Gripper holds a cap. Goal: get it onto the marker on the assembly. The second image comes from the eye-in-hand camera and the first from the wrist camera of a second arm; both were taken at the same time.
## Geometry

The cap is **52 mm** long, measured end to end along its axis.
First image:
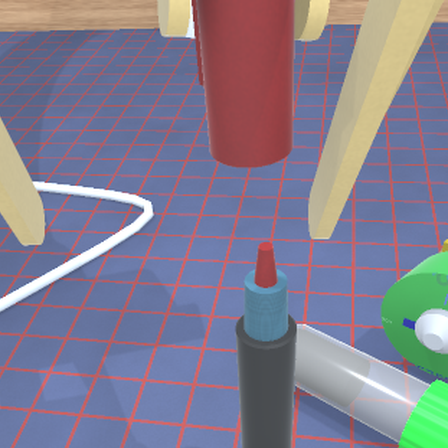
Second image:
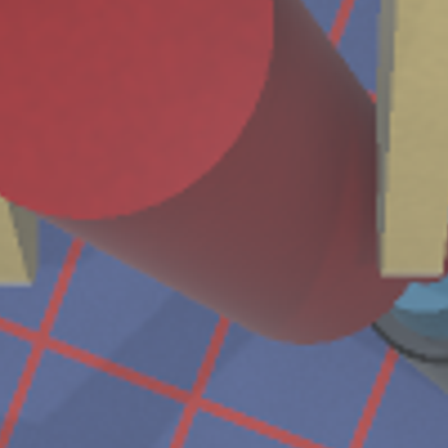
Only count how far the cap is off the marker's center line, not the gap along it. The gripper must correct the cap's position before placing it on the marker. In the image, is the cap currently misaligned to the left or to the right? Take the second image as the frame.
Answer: To the left
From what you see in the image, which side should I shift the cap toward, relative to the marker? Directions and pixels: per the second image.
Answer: The right
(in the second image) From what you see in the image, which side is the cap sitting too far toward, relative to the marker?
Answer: The left
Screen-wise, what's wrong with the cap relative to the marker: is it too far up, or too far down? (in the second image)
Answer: It's too far down on the screen.
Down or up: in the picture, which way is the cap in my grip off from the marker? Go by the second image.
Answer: down
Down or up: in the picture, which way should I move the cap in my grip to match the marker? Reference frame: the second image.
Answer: up
